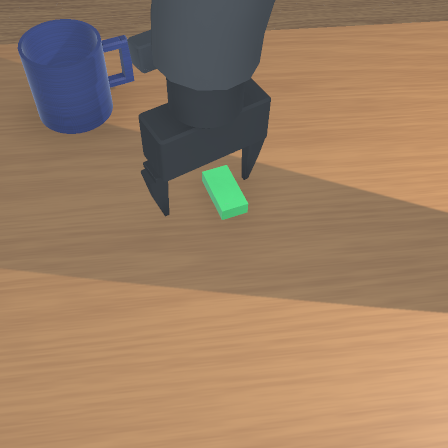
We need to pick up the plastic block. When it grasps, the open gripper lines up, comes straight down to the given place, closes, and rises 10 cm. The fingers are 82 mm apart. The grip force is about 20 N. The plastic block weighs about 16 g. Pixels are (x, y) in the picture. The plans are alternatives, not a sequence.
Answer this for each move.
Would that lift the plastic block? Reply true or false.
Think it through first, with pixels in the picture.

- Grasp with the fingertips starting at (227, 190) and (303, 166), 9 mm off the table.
Way in: a finger hits the plastic block at (226, 186).
Answer: false

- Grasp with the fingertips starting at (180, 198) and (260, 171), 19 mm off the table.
Way in: clear.
Between the pads: nothing. They close 6 mm short of it.
Answer: false
